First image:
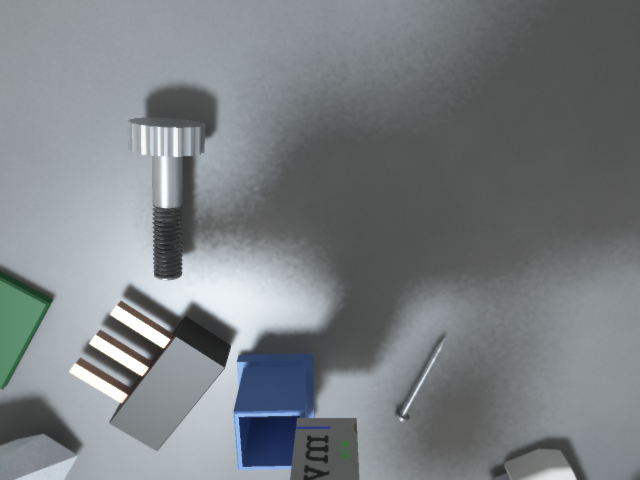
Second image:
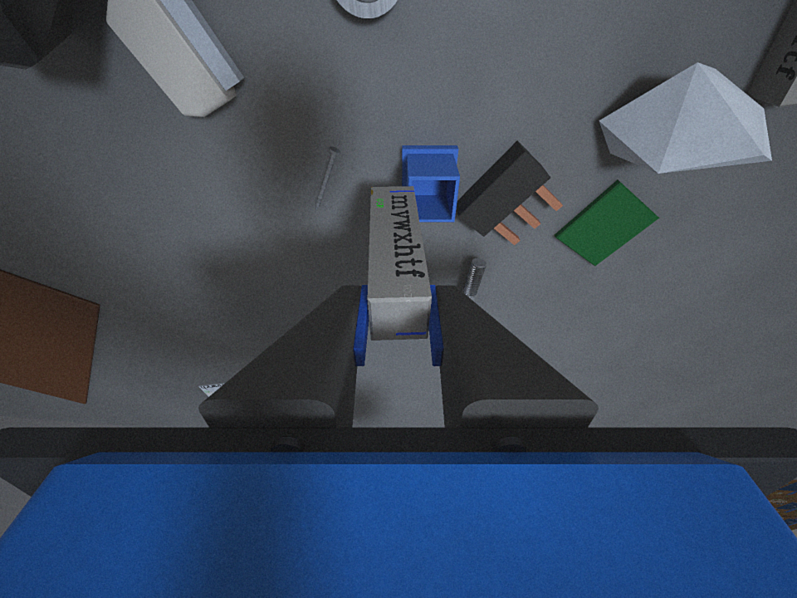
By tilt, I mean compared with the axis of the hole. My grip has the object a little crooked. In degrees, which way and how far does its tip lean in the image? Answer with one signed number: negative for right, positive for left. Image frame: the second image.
2°
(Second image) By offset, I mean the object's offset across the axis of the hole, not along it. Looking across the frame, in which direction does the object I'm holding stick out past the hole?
To the left.
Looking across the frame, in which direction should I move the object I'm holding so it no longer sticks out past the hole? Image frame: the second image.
To the right.
